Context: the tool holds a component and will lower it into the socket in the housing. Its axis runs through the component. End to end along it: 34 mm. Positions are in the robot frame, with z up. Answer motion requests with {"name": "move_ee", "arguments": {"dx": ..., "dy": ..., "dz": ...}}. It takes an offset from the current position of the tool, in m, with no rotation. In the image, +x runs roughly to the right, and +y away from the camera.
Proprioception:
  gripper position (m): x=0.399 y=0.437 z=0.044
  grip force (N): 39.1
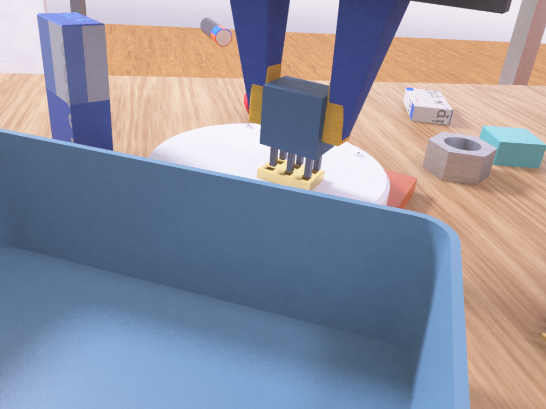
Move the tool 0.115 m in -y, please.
{"name": "move_ee", "arguments": {"dx": 0.000, "dy": -0.115, "dz": 0.000}}

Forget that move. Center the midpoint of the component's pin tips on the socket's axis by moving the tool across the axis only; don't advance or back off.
{"name": "move_ee", "arguments": {"dx": -0.001, "dy": 0.004, "dz": 0.000}}
